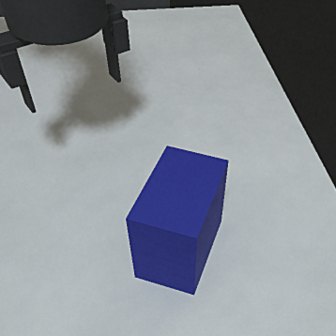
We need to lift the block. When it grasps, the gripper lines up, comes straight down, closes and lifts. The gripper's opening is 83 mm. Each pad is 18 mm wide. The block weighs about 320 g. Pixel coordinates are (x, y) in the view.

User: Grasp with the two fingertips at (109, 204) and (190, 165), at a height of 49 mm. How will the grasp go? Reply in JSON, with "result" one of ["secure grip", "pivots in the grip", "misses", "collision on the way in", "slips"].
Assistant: {"result": "slips"}
